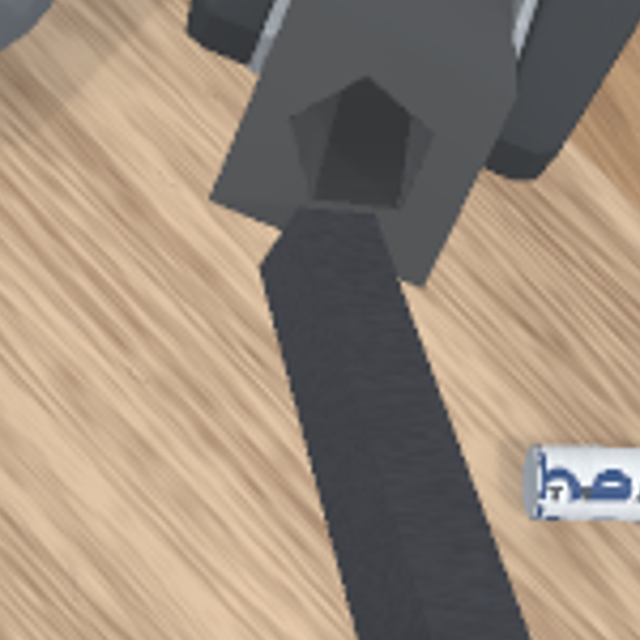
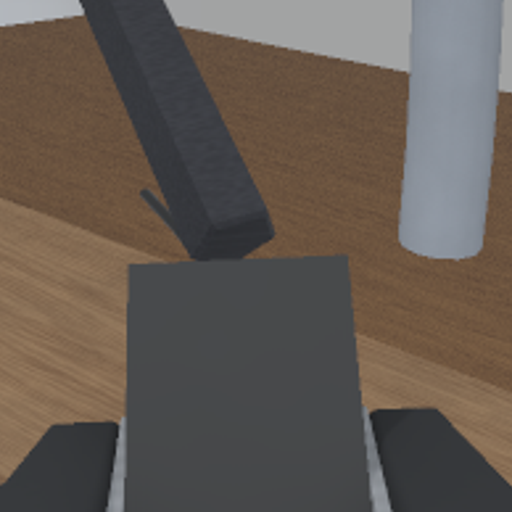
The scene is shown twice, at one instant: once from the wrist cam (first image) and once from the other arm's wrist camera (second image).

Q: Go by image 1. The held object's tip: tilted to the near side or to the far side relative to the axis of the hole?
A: Near side
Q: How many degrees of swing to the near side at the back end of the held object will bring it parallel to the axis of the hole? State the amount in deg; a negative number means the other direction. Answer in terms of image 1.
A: 10
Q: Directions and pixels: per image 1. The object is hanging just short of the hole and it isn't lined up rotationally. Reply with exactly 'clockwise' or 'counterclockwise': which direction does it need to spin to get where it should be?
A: clockwise
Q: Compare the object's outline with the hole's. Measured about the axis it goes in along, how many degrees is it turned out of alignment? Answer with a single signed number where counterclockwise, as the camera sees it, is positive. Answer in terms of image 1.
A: +27 degrees
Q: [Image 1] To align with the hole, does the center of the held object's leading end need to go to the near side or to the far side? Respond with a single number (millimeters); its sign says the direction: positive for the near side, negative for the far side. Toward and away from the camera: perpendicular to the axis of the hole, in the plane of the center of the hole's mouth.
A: 6.6
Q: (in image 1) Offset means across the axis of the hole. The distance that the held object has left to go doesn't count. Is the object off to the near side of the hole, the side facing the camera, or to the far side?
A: far
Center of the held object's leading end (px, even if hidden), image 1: [322, 250]
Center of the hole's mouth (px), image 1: [360, 149]
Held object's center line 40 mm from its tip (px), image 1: [432, 593]
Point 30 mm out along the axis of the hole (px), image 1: [330, 288]
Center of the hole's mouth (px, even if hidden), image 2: [239, 295]
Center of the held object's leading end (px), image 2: [237, 242]
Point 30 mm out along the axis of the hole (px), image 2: [229, 61]
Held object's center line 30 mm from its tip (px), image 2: [153, 61]
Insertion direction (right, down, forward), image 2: [0.04, 0.88, -0.48]
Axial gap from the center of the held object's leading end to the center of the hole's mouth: 9.0 mm
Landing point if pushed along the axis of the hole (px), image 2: [240, 315]
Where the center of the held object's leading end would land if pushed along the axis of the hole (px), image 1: [331, 211]
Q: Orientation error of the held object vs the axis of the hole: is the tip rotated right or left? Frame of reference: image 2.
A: Right
